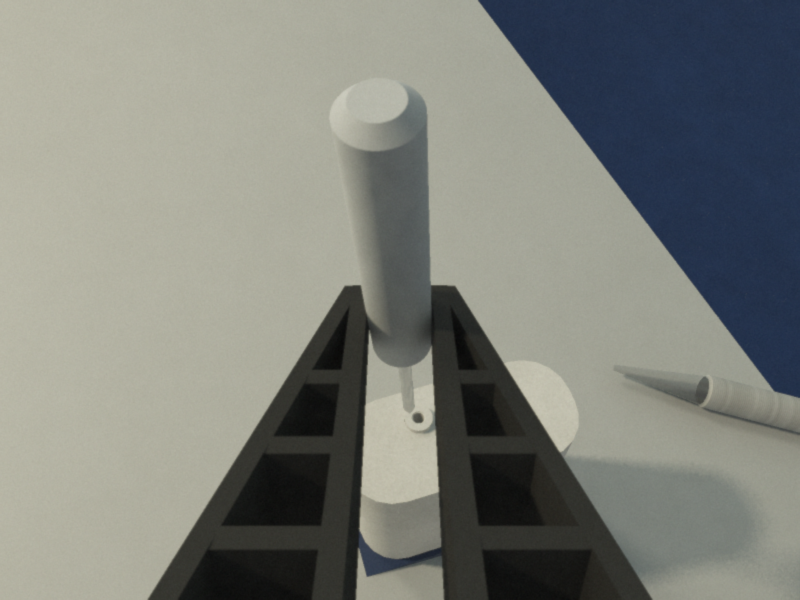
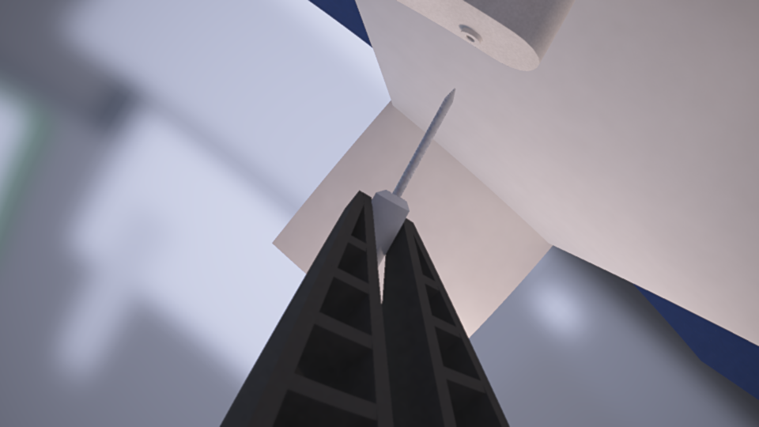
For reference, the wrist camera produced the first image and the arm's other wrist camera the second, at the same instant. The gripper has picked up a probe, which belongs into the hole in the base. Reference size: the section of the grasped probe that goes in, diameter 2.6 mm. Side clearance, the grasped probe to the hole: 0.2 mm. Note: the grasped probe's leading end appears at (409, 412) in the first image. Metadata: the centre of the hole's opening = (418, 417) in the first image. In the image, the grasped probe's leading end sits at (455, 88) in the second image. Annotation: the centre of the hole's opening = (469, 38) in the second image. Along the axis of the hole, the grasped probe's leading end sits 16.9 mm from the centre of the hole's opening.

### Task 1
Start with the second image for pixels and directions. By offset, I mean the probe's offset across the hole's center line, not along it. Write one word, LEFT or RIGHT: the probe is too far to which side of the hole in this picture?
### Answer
RIGHT
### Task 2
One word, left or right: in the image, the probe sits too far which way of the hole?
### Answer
right
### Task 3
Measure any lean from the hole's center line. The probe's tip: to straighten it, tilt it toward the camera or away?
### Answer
Toward, by 3°.
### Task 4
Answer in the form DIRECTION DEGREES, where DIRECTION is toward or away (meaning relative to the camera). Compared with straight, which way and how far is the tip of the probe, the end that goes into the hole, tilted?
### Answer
away 3
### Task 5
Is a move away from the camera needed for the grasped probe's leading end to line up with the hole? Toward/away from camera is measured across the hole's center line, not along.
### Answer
yes
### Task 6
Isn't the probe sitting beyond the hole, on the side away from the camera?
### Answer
No
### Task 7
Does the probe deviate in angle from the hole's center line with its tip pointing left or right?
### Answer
left
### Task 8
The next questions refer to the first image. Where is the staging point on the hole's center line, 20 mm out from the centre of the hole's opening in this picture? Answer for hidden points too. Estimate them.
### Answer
(419, 381)
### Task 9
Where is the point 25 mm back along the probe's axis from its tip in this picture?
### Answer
(404, 366)
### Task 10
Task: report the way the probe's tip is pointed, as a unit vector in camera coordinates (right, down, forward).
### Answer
[0.05, 0.49, 0.87]
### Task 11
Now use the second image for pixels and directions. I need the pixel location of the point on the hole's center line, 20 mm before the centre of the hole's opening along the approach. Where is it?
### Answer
(435, 92)
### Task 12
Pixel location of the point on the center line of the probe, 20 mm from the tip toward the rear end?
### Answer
(421, 149)
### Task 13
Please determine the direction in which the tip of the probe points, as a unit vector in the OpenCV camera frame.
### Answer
[0.48, -0.87, -0.07]
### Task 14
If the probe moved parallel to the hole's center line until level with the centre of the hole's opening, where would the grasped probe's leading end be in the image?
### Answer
(484, 40)
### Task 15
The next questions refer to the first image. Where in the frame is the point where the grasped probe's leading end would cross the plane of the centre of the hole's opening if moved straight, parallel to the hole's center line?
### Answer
(409, 441)
